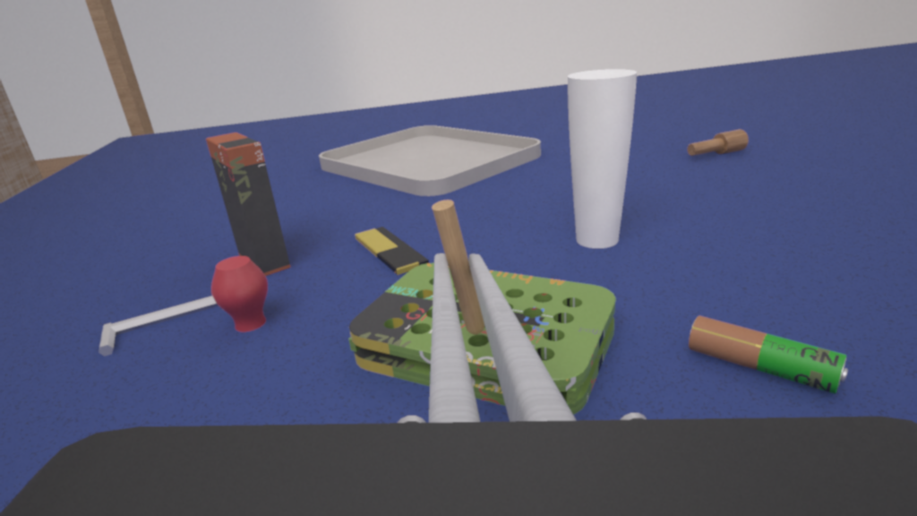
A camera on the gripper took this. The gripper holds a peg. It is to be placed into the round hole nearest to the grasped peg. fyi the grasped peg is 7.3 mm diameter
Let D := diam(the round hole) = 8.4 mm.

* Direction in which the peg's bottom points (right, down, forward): [0.22, 0.84, 0.50]
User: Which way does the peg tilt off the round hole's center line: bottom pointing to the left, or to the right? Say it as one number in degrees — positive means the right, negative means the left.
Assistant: 8
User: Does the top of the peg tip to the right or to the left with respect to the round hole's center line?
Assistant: Left
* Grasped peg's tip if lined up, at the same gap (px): (477, 328)
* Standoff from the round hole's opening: 5.4 mm
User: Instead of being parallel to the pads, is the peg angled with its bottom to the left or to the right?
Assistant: Right
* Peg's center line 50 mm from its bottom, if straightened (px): (466, 208)
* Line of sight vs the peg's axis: 52°
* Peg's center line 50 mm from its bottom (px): (446, 217)
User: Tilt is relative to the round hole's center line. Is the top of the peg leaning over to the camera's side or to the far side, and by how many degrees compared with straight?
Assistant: To the camera's side, 5 degrees.
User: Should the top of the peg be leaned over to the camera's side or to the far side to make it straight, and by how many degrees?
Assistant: To the far side, 5 degrees.
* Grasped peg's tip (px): (477, 332)
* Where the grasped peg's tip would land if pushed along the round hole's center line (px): (477, 343)
